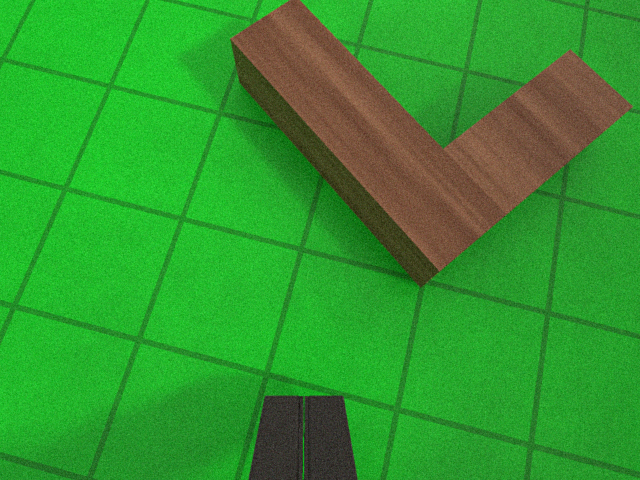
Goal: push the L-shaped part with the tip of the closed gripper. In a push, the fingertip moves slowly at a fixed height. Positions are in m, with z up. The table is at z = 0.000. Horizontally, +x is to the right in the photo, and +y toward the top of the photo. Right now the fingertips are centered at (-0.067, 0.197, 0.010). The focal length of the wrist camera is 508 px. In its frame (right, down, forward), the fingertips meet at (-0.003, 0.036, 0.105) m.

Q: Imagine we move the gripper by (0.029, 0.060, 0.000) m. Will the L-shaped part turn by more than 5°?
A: Yes.
